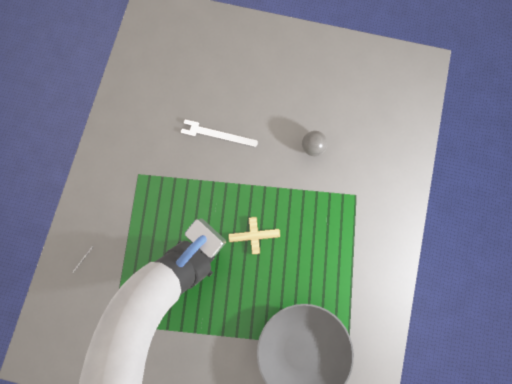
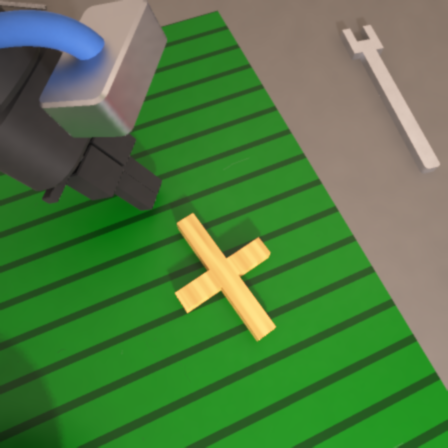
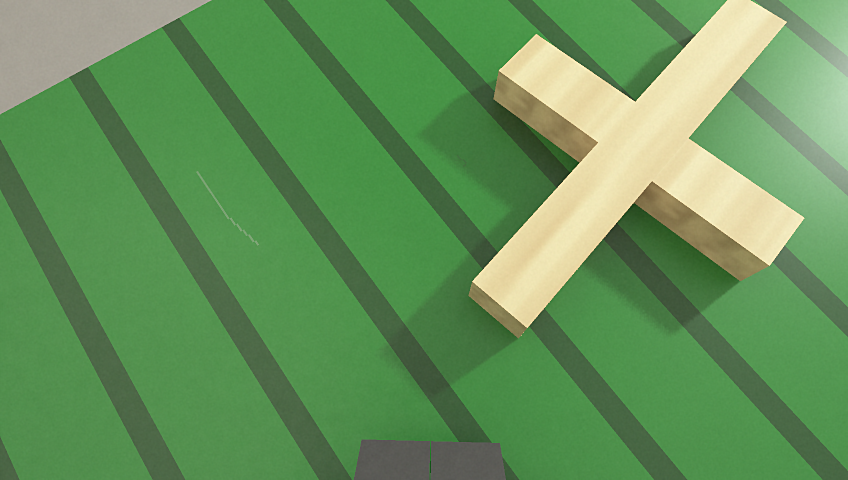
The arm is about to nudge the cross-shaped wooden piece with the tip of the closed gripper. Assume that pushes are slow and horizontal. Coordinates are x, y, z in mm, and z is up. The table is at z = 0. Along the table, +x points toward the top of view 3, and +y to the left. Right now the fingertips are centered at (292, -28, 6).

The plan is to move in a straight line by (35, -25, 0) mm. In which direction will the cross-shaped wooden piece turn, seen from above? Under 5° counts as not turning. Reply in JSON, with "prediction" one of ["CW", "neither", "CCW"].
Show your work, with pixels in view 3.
The push goes from (430, 463) to (547, 284).
In view 3, it goes mostly up.
The center of mass is at (634, 153).
The push's line passes through the center of mass.
Pushing up, through the center of mass, slides it with almost no turn.
Answer: {"prediction": "neither"}
